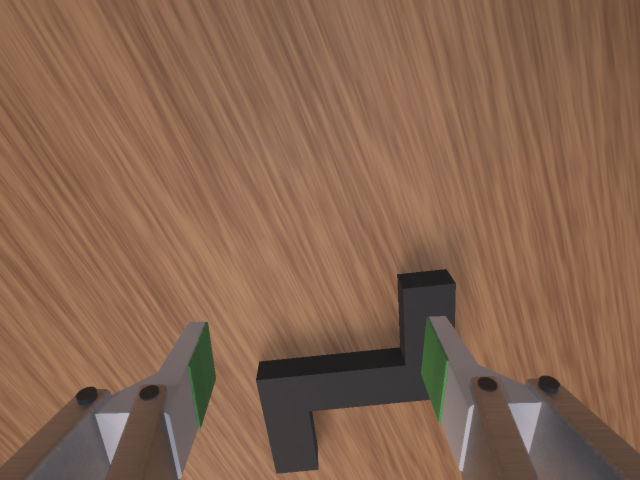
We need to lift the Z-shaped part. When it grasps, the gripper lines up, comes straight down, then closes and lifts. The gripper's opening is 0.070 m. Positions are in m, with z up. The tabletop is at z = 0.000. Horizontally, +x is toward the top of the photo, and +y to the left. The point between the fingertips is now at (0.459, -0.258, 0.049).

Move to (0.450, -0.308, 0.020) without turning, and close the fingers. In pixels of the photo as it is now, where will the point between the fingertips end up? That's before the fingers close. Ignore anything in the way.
(440, 320)

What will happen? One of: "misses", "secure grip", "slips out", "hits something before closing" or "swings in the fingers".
misses

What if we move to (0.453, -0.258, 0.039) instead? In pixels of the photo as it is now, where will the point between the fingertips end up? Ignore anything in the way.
(317, 344)

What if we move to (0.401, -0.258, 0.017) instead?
(317, 407)
